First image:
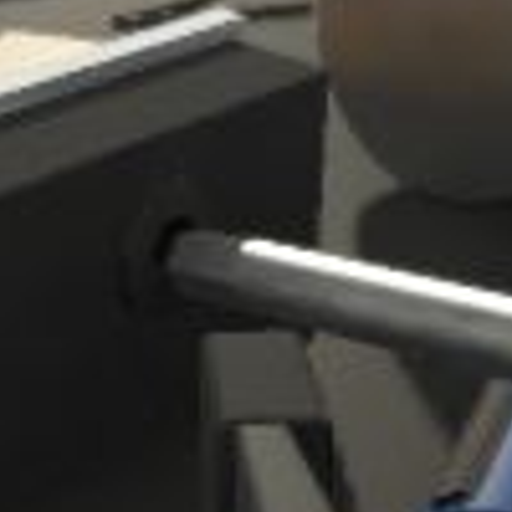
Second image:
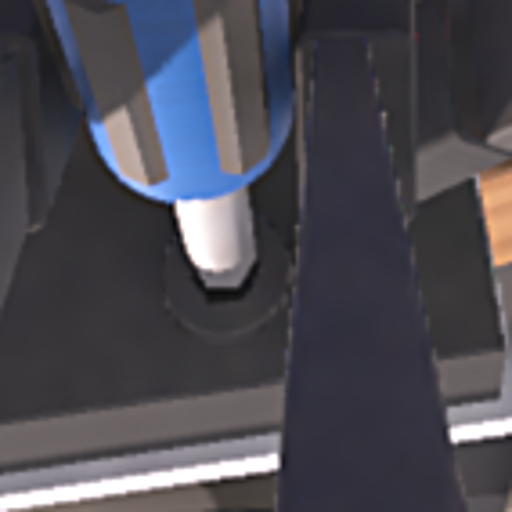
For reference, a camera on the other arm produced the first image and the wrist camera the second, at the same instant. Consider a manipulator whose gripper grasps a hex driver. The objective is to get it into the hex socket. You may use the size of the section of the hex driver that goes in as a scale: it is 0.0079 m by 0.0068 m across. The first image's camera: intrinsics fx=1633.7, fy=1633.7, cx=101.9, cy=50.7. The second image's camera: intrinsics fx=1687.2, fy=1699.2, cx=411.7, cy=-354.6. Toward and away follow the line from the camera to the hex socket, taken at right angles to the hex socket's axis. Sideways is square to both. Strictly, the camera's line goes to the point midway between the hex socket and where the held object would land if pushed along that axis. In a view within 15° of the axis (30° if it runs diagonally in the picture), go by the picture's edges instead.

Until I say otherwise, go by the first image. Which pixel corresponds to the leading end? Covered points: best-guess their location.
(187, 260)

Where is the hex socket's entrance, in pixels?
(175, 250)

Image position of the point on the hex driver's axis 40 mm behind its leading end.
(489, 334)

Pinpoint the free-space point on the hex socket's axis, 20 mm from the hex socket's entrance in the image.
(312, 310)

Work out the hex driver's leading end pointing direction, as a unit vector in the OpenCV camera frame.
[-0.69, -0.09, 0.71]

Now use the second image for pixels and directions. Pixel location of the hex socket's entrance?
(225, 269)

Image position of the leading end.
(223, 258)

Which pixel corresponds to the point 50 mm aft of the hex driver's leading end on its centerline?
(197, 122)

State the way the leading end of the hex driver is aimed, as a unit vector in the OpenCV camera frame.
[-0.04, 0.56, 0.83]

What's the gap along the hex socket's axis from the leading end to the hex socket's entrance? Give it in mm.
1.8 mm

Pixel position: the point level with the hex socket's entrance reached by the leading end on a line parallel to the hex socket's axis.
(224, 264)

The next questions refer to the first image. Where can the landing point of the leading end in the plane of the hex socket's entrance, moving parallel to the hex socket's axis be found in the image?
(175, 255)

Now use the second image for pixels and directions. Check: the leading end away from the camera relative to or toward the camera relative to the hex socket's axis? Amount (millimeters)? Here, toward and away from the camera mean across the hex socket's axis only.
away, 0.7 mm

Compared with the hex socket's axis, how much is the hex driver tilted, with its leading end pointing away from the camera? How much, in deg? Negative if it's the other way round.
9

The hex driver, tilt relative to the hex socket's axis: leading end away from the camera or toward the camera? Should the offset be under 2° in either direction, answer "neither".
away
